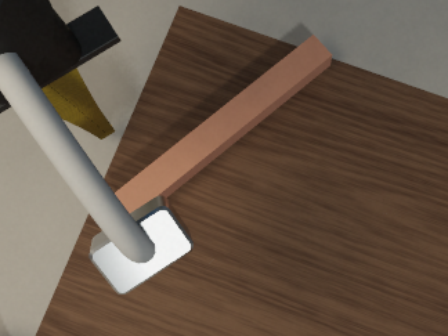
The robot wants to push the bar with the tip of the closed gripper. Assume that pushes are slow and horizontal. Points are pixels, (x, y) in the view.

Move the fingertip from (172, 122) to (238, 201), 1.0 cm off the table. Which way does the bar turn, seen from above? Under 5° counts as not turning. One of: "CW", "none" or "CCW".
CCW
